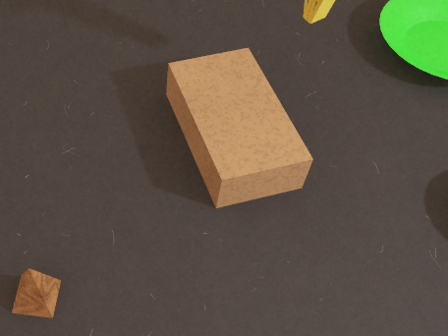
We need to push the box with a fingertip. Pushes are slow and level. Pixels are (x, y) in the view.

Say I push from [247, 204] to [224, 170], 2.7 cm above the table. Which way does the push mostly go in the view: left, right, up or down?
up

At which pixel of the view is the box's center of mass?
[233, 123]

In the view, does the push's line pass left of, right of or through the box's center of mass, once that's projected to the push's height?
Left of it

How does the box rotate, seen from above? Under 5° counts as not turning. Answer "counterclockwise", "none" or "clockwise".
clockwise
